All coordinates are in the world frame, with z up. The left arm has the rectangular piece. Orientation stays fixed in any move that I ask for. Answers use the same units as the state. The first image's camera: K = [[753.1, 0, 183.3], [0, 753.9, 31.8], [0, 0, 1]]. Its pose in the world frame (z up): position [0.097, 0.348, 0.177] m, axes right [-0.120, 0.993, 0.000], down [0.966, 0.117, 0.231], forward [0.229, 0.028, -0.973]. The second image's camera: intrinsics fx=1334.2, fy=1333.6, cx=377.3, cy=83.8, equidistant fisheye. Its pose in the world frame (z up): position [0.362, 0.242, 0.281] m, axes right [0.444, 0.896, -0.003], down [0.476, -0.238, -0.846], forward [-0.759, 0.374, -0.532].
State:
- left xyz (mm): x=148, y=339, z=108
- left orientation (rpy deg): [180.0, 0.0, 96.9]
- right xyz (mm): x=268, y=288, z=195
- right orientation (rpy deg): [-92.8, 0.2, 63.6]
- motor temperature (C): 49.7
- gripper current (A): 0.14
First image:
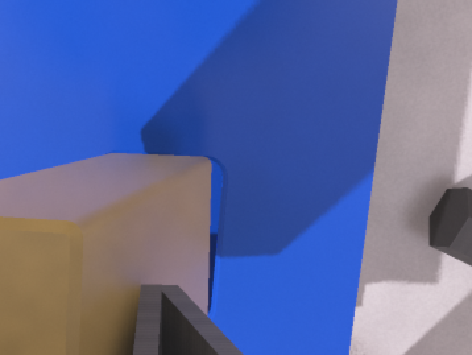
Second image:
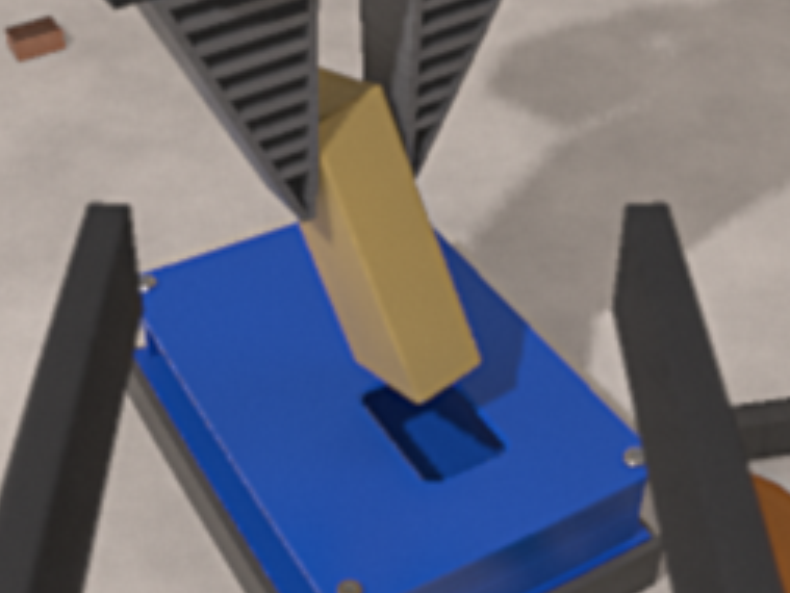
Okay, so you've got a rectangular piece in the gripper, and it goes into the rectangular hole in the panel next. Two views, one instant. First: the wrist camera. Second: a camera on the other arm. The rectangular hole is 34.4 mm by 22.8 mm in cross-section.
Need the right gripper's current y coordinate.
288
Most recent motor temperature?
49.7 C
